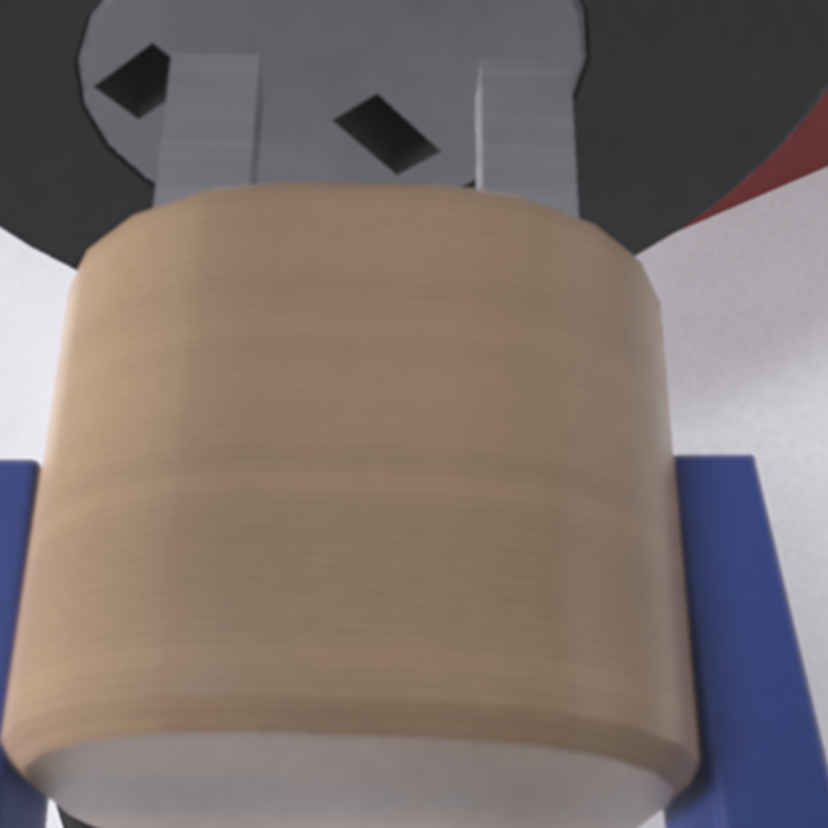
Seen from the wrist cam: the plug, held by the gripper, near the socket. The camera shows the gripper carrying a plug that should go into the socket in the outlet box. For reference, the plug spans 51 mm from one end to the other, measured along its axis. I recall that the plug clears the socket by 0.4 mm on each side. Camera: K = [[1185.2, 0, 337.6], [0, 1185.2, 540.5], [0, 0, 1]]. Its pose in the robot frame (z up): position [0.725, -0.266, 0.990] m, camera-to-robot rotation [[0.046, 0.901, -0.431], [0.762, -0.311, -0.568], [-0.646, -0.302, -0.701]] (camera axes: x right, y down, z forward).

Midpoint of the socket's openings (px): (329, 84)
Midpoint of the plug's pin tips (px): (368, 162)
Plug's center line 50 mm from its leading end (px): (348, 786)
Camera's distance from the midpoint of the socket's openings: 10.1 cm
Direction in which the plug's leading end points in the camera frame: [0.04, -0.92, 0.39]
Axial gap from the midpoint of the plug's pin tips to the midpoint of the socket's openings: 4.9 mm
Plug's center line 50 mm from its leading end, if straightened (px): (371, 787)
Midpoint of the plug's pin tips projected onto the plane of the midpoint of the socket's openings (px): (368, 115)
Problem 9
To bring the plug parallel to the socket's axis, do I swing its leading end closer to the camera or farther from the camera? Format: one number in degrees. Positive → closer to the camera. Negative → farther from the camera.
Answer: 0
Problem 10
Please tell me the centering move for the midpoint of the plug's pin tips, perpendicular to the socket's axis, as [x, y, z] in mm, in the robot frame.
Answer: [0.0, -0.3, 4.6]
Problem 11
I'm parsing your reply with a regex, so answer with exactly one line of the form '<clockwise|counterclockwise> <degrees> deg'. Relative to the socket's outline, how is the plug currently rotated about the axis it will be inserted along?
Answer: clockwise 39 deg
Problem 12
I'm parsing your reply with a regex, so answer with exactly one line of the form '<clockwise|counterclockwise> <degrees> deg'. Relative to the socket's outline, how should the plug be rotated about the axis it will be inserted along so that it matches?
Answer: counterclockwise 39 deg
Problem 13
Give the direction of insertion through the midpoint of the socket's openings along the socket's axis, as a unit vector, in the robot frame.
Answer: [-1.00, 0.07, 0.00]
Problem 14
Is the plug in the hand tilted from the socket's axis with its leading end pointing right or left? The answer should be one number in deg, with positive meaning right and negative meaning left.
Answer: 2
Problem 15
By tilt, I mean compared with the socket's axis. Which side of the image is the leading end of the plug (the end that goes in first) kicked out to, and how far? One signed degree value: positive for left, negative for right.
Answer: -2°
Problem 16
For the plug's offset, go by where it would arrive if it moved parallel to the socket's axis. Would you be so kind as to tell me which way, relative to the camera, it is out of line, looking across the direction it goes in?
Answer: Away from the camera
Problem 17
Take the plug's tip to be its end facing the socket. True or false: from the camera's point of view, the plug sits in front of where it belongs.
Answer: False
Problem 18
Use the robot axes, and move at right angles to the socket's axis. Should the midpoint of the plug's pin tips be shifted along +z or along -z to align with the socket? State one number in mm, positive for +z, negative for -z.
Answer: 4.6
